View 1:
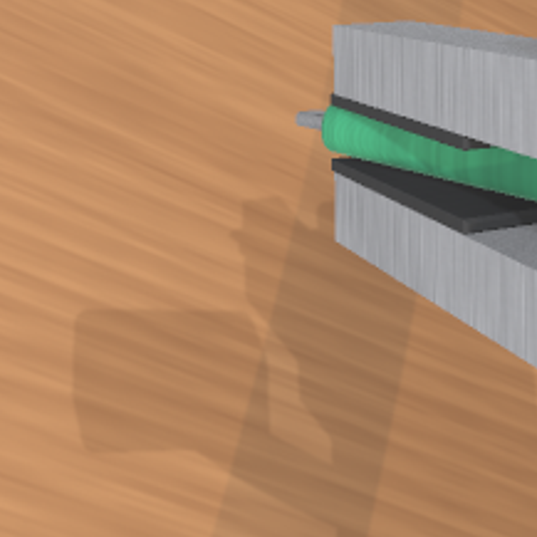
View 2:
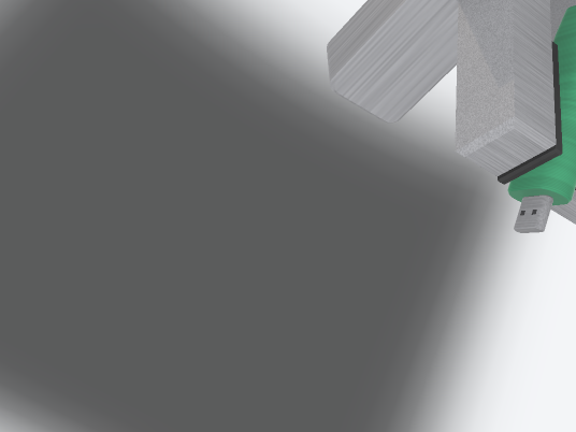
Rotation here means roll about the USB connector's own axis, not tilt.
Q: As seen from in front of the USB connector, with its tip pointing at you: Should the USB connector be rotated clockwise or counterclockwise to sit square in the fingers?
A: clockwise
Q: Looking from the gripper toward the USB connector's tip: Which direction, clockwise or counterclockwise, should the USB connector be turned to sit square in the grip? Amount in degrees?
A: counterclockwise, 6 deg
